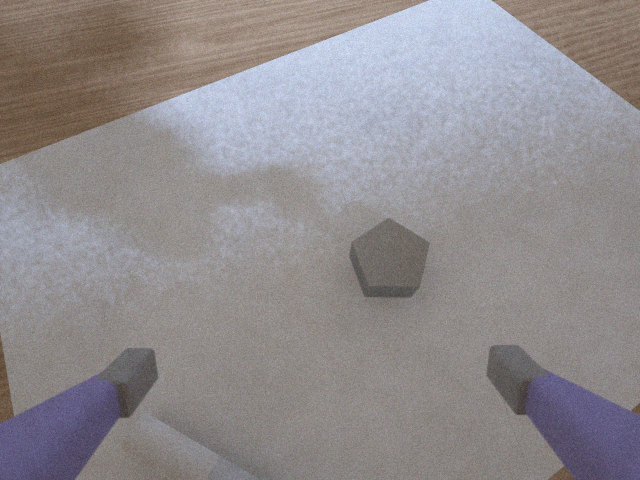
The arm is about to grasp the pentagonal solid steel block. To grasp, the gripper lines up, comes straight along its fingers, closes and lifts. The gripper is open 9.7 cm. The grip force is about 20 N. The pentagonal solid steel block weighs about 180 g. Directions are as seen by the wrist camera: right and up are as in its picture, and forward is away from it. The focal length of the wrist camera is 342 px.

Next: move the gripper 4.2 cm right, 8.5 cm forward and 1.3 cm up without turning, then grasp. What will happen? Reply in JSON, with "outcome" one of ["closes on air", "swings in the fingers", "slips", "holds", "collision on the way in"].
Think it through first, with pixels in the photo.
Open fingertips: (309, 282) and (488, 280)
Their height above the table: 0.8 cm
Way in: clear.
The fingers overlap it by 1.4 cm from their tips.
Width at the pads: 3.1 cm
Once gripped, the pads press on it about 20° from head-on.
Weight: about 180 g
Center of mass: (388, 260)
The pads can hold that.
Answer: {"outcome": "holds"}
